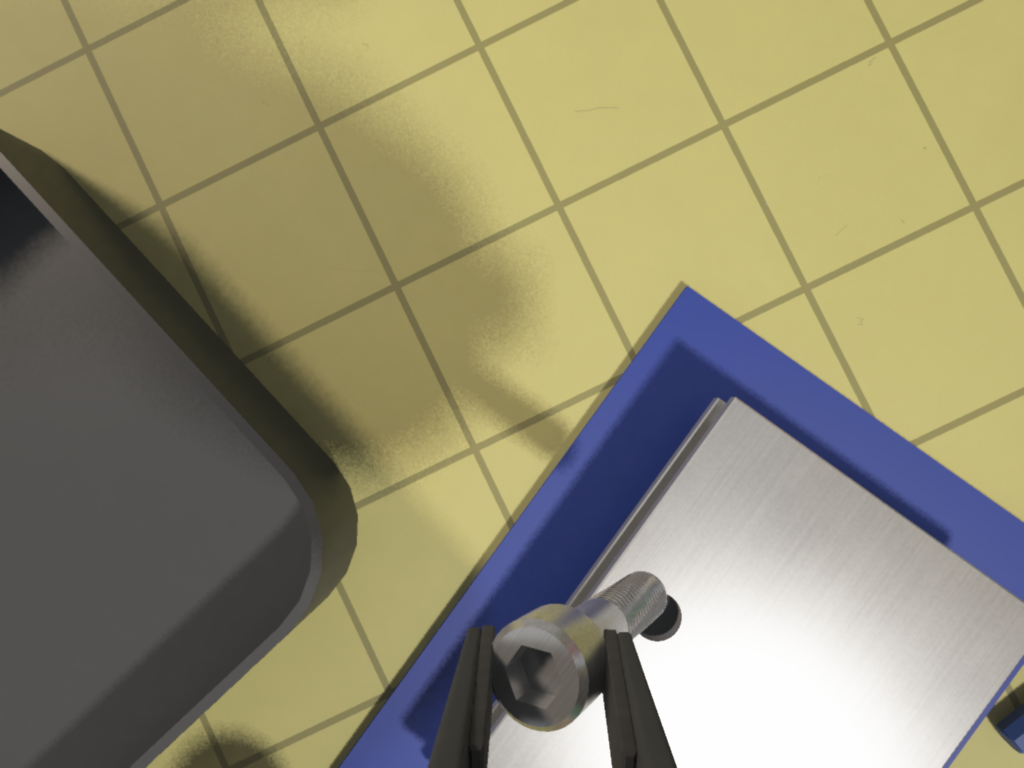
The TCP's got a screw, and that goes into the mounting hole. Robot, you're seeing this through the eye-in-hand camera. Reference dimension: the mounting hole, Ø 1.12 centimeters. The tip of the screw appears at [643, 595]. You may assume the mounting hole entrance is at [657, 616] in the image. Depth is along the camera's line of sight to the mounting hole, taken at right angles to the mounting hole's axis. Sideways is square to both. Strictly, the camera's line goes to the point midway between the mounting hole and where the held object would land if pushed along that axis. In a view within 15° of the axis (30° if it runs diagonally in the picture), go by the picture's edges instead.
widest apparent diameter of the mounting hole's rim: 50 px
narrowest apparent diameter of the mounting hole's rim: 49 px
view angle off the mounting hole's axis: 17 deg
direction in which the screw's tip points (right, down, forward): [0.46, 0.03, 0.89]
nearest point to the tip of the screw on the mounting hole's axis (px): [673, 645]
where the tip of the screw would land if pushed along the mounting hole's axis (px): [630, 572]

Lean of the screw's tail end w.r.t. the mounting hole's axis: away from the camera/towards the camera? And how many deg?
towards, 13 deg

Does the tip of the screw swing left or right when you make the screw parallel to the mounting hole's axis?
left

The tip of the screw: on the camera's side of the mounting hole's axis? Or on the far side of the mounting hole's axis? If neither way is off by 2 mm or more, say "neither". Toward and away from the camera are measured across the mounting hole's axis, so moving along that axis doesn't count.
camera's side

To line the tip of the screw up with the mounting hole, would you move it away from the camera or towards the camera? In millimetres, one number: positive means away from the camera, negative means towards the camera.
11.4
